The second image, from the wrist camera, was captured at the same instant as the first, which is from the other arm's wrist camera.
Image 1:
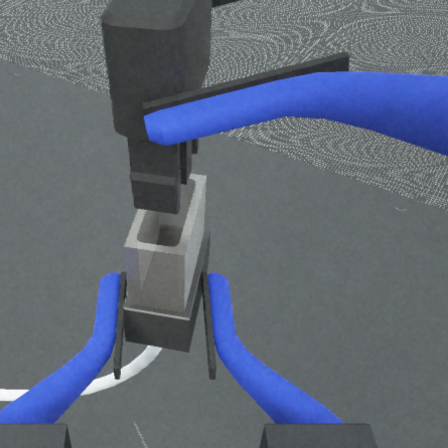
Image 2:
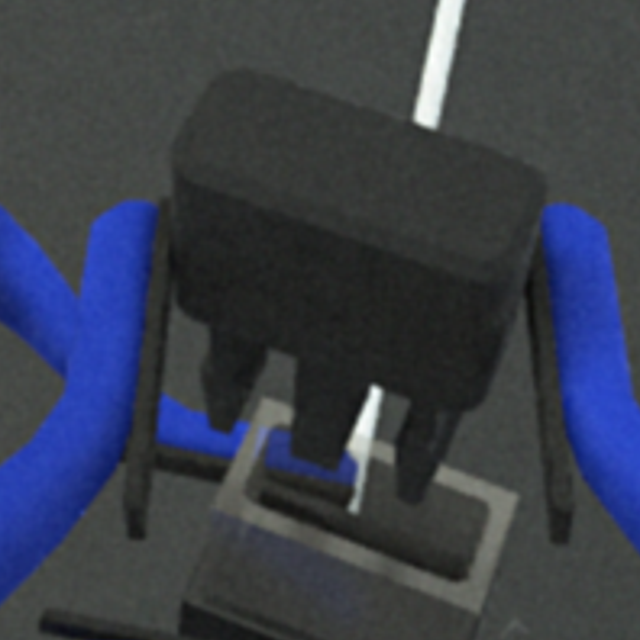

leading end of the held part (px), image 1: (168, 176)
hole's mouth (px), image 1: (167, 208)
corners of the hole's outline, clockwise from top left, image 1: (159, 174), (197, 179), (177, 247), (134, 241)
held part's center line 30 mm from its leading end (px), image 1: (162, 19)
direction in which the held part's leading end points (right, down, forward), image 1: [0.04, 0.66, 0.75]
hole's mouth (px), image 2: (367, 501)
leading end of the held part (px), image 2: (329, 428)
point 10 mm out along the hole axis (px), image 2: (382, 448)
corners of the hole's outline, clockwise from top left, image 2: (274, 418), (495, 504), (466, 588), (237, 498)
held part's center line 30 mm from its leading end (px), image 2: (354, 213)
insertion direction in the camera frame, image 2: [-0.11, 0.60, 0.79]
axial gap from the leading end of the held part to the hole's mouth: 12.3 mm
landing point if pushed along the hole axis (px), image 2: (315, 494)
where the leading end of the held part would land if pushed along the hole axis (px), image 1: (168, 224)

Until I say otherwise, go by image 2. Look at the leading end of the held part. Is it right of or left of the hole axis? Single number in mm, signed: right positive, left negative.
-4.6

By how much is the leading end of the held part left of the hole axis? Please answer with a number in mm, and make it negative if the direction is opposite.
+4.6

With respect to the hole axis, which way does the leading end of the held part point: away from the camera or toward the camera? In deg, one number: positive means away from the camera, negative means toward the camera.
-1

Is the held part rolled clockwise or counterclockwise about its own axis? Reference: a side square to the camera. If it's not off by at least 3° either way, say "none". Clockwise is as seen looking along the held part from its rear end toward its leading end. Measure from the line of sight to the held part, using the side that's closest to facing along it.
clockwise

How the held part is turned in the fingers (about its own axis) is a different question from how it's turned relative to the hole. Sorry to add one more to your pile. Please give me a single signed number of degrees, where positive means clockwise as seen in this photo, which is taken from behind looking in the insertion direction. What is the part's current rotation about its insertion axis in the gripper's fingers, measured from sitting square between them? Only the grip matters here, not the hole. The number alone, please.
21

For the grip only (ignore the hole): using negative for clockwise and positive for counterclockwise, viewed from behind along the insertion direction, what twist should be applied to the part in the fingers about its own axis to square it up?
21°

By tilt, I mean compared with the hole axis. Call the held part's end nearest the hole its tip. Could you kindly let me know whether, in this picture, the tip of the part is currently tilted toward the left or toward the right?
The tip is tilted toward the right.

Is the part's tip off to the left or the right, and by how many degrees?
The right, 3°

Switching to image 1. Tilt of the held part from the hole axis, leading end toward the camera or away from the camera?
away
